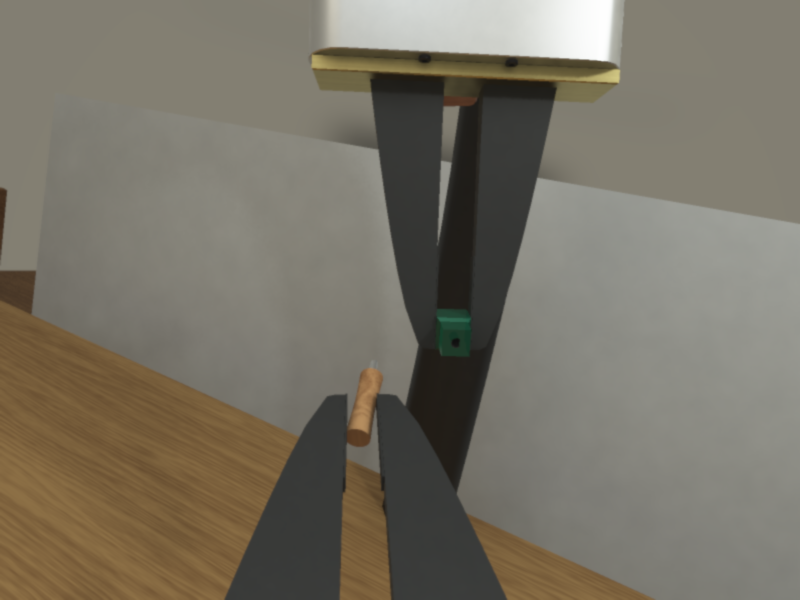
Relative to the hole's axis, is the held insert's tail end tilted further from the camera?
Yes

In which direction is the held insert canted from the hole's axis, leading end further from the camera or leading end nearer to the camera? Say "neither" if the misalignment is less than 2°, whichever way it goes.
Nearer

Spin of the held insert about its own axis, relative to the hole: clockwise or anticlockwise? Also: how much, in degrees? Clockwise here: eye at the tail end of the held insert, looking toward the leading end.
Hard to tell from this view: somewhere between 13° clockwise and 16° anticlockwise. I'd look again from closer, or from another side.

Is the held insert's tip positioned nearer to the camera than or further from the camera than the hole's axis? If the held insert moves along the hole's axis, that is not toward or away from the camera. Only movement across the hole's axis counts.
Further

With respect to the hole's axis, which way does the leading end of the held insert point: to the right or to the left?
Right

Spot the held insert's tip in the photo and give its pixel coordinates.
[374, 363]

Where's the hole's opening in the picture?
[456, 343]

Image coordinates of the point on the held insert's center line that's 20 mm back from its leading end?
[366, 399]

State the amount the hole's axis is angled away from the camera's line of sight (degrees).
23

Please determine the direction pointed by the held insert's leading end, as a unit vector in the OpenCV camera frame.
[0.12, -0.56, 0.82]

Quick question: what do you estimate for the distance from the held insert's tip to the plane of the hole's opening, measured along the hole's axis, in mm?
3

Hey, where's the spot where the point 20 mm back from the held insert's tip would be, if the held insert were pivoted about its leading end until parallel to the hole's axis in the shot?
[373, 385]

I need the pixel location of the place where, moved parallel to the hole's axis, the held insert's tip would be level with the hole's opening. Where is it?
[375, 359]

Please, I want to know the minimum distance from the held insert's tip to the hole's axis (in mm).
34
